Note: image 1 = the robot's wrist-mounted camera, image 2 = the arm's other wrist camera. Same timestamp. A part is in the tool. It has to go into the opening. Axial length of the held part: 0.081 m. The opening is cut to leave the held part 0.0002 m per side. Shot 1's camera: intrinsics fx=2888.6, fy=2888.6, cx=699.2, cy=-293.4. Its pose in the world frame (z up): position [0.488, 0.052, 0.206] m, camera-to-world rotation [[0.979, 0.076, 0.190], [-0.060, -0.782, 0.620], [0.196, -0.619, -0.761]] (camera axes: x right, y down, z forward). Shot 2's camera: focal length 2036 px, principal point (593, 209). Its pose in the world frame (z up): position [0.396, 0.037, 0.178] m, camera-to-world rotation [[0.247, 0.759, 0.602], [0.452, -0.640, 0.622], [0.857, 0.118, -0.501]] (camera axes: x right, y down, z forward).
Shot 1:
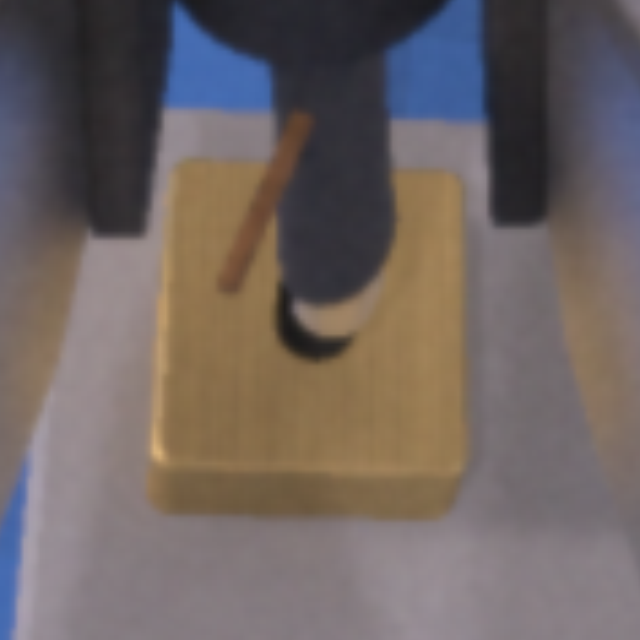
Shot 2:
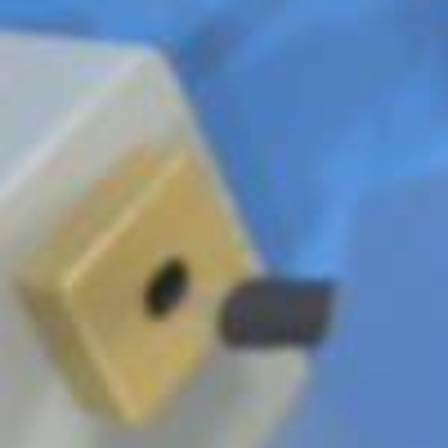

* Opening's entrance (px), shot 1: (316, 309)
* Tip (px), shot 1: (340, 290)
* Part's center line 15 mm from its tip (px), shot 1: (333, 139)
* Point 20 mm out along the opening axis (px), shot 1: (353, 130)
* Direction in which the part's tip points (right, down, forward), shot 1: [-0.07, 0.67, 0.74]
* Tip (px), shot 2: (202, 312)
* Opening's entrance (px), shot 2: (166, 289)
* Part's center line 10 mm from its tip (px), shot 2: (289, 313)
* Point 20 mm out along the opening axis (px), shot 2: (345, 321)
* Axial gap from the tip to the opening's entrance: 5 mm
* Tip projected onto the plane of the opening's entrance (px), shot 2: (163, 305)
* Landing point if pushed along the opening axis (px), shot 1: (332, 327)

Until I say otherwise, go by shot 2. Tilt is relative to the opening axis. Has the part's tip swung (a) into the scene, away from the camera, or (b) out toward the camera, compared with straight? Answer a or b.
a

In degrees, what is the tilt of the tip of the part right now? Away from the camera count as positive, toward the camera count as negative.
+3°

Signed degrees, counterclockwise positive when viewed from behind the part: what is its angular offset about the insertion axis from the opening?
-19

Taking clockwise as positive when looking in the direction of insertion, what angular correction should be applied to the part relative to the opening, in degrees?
-19°

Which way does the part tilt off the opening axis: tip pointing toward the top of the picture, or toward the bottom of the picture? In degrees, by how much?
7 degrees down

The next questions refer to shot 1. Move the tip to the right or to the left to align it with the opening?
Left
